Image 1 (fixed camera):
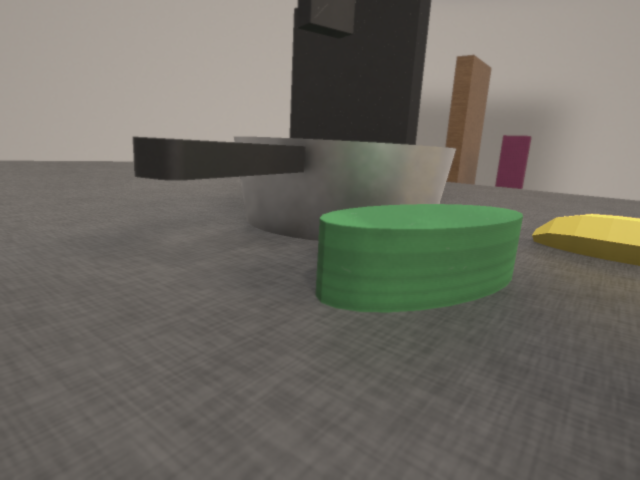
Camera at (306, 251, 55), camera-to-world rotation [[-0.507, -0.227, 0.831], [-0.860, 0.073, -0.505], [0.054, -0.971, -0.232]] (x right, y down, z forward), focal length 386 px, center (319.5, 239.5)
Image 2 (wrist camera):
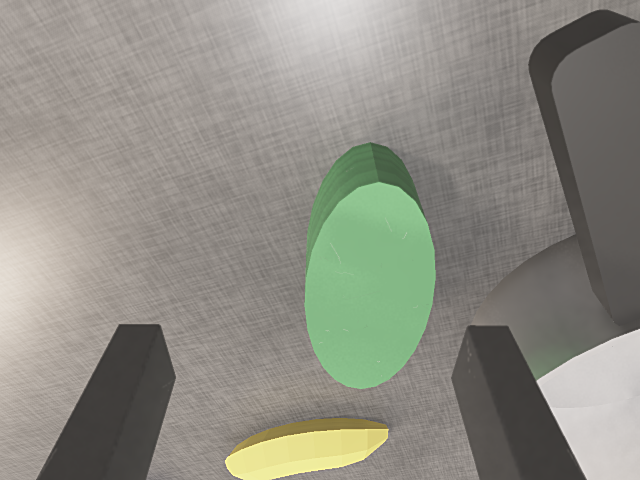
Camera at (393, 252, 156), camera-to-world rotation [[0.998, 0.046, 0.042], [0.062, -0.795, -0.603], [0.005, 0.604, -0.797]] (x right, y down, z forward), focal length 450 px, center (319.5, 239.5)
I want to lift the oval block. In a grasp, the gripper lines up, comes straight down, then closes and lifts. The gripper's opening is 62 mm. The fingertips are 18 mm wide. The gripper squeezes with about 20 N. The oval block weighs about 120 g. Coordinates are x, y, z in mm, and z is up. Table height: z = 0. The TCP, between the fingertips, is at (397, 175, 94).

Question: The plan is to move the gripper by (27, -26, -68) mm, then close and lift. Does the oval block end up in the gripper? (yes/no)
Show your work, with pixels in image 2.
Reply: Open fingertips: (299, 254) and (465, 255)
Their height above the table: 26 mm
Way in: clear.
The fingers overlap it by 4 mm from their tips.
Width at the pads: 48 mm
Once gripped, the pads press on it about 5° from head-on.
Weight: about 120 g
Center of mass: (365, 279), 22 mm horizontally from the middle of where it's gripped
The pads can hold that.
Answer: yes

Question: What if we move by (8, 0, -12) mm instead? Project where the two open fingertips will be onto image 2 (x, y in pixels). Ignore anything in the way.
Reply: (217, 314) and (480, 315)
